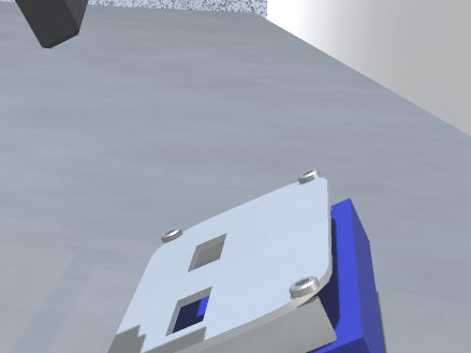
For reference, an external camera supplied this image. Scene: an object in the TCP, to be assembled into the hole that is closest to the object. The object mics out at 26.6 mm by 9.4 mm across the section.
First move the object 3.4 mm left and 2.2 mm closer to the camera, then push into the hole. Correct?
No. Tilt the object's back end 3.5° right and 9.4° farther from the camera, pivoting on its leading end. Then make that move, and push it straight in.
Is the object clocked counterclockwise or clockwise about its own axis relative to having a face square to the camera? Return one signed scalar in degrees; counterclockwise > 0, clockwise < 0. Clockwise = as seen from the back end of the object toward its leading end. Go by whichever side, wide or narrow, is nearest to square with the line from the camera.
-11.1
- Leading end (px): (68, 27)
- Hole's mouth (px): (189, 310)
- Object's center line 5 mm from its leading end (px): (57, 8)
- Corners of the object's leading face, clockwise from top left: (59, 21), (86, 8), (78, 34), (50, 48)
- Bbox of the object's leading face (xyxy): [50, 8, 86, 48]
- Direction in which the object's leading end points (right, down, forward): [0.44, 0.81, 0.39]
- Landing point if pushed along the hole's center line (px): (201, 302)
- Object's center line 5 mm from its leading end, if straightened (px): (58, 7)
